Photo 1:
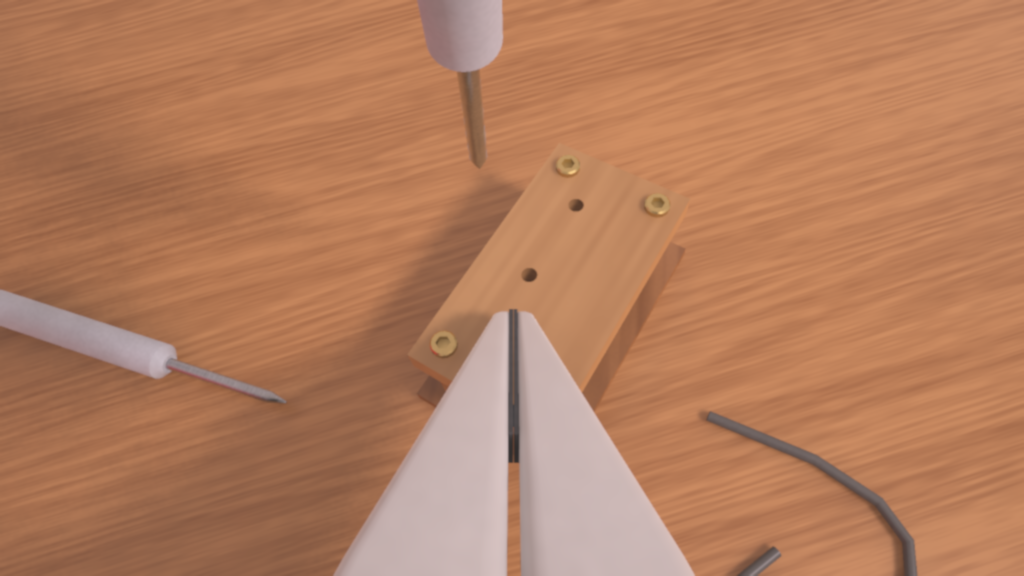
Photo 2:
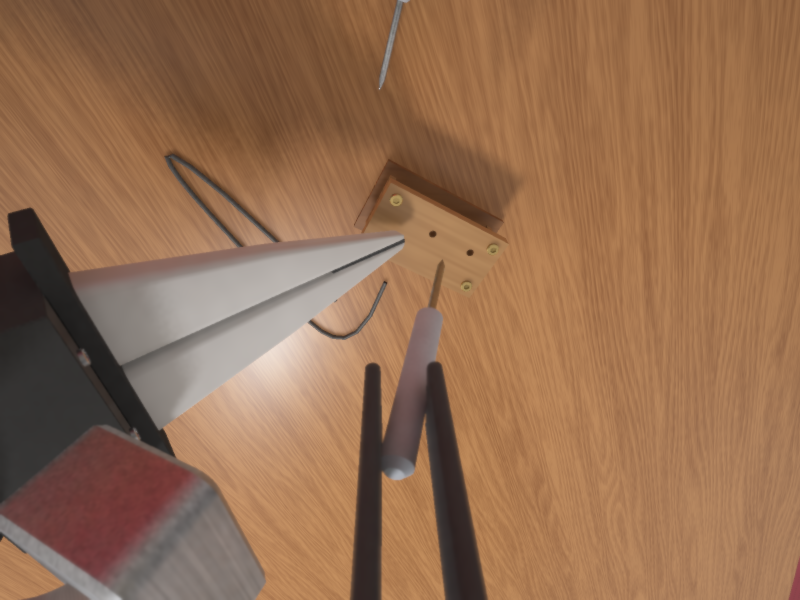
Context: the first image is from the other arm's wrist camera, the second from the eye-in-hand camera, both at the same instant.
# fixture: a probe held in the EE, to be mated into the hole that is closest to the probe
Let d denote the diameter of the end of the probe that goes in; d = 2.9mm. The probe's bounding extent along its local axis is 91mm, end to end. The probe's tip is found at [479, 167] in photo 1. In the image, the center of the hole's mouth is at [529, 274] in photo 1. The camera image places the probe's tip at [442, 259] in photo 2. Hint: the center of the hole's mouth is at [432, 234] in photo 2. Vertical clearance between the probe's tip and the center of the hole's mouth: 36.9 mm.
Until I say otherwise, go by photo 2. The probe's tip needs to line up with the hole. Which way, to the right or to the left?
left

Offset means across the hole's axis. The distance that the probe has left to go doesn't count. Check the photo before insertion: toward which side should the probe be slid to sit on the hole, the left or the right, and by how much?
The left, 1.6 mm

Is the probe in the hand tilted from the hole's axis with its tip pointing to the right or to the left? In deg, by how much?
right, 14°

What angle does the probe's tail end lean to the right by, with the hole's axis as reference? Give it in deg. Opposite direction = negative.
-14

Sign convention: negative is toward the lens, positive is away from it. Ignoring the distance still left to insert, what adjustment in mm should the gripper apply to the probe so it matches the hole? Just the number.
6.1

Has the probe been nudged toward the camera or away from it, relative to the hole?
Toward it

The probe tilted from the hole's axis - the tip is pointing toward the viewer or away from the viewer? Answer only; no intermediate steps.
toward

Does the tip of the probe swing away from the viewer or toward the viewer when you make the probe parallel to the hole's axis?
away
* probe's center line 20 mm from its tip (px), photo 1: [472, 105]
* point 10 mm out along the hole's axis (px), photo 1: [526, 251]
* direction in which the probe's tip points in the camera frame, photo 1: [0.00, 0.24, 0.97]
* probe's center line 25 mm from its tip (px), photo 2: [433, 299]
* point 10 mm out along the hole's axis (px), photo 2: [434, 243]
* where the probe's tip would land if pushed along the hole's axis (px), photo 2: [433, 221]
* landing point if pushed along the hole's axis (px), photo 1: [499, 274]

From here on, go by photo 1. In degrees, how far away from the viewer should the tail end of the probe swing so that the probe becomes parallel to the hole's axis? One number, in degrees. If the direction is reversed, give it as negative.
14
